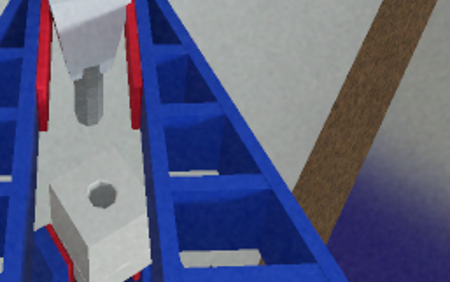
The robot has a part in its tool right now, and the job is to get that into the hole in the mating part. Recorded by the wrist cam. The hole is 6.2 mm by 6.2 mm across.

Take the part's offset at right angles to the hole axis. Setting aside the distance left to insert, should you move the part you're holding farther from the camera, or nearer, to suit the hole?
Nearer
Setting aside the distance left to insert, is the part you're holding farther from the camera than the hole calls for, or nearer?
Farther
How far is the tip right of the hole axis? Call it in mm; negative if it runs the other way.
-2.7
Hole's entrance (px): (102, 193)
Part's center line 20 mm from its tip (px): (88, 50)
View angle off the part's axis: 38°
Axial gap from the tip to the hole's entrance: 21.9 mm
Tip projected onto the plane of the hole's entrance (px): (90, 178)
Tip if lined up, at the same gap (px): (102, 131)
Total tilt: 0°
